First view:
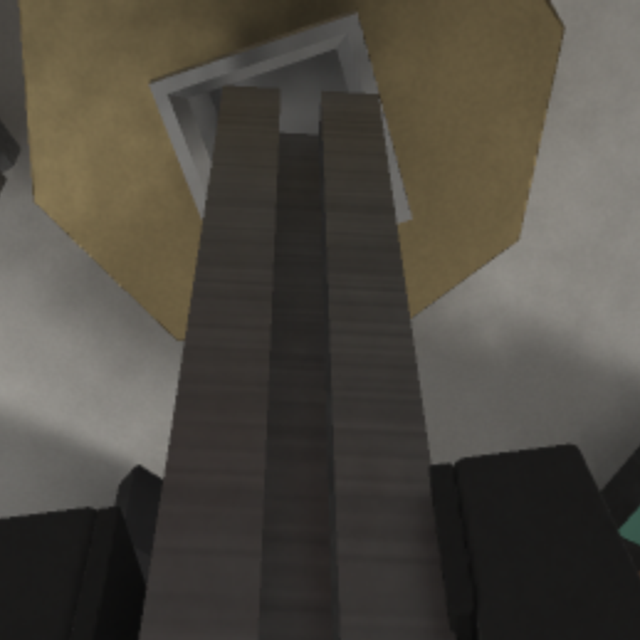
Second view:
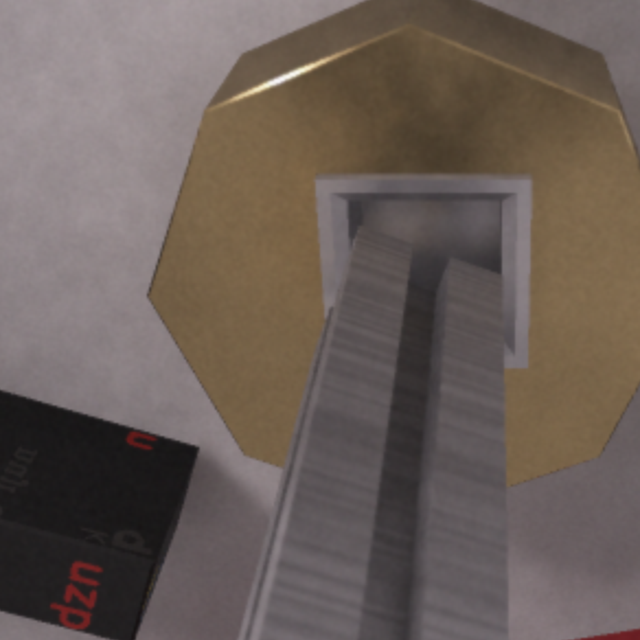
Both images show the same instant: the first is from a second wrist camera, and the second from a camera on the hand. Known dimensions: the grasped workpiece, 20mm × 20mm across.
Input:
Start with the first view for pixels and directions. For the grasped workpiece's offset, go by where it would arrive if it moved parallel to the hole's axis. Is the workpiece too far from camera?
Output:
No
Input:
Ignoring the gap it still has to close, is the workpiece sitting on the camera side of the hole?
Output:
Yes
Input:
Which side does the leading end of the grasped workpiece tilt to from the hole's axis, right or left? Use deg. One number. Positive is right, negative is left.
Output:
0
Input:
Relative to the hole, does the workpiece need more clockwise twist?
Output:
No.
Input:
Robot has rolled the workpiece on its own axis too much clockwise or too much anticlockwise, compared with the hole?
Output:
clockwise
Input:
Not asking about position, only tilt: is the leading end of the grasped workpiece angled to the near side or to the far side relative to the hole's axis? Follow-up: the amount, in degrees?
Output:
0°
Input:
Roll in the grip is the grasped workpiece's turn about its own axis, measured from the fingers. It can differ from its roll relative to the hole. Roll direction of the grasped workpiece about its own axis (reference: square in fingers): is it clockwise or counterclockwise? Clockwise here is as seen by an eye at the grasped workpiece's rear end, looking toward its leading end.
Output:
clockwise
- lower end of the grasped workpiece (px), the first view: (297, 166)
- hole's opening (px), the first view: (285, 154)
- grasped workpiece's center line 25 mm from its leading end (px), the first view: (296, 248)
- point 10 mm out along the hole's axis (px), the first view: (284, 182)
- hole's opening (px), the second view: (425, 277)
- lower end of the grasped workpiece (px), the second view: (406, 313)
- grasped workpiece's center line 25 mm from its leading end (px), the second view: (393, 411)
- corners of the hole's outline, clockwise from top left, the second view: (345, 206), (502, 206), (501, 344), (353, 344)
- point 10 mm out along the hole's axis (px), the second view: (422, 309)
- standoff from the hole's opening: 0.89 cm
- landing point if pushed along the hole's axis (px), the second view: (410, 284)
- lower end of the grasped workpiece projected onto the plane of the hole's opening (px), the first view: (297, 141)
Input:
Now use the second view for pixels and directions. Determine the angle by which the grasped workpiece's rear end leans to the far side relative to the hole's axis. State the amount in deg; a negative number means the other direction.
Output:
0
